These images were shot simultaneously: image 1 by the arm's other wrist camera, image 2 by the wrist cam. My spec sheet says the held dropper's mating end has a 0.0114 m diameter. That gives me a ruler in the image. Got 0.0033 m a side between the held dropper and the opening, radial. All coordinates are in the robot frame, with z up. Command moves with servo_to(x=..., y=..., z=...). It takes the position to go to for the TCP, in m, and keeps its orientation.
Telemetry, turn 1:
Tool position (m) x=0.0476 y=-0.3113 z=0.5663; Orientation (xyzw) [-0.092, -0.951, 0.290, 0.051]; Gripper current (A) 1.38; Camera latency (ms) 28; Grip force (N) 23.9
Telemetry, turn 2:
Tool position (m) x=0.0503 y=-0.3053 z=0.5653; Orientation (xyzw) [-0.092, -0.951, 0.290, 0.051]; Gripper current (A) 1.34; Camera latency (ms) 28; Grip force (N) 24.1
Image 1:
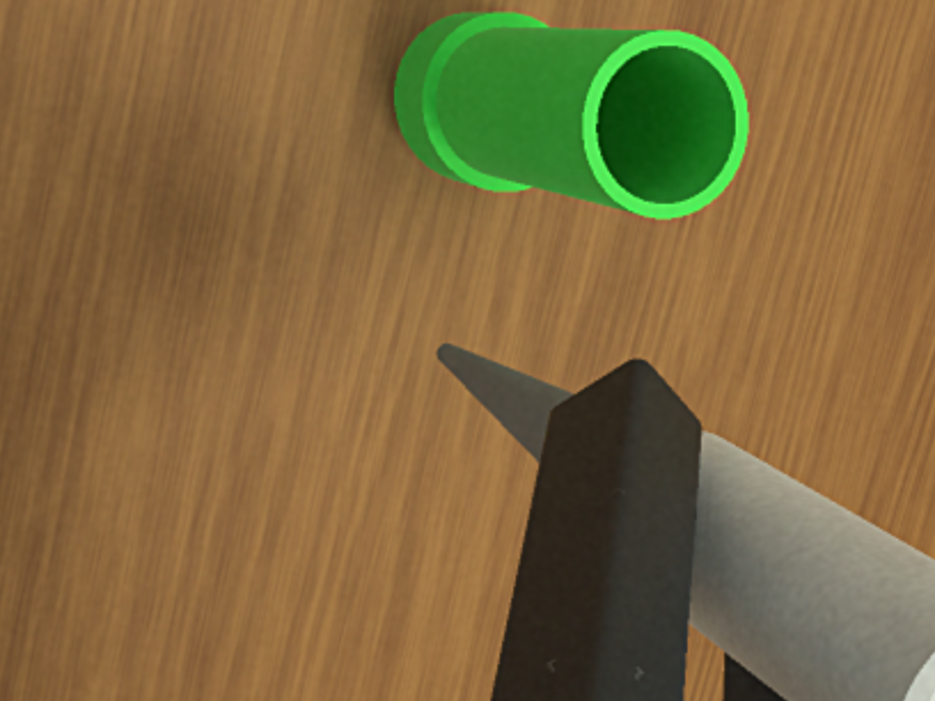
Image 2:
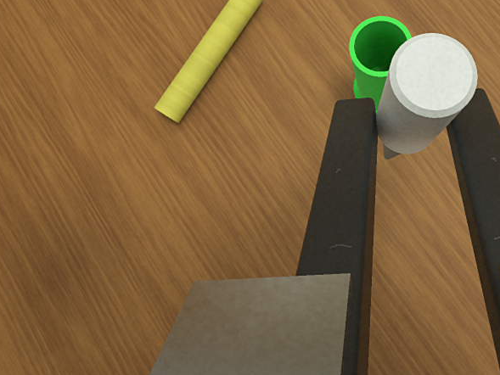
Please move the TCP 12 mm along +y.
servo_to(x=0.0503, y=-0.2933, z=0.5653)

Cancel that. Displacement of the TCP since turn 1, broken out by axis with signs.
x=0.0027 y=0.0060 z=-0.0010

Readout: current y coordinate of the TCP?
-0.3053
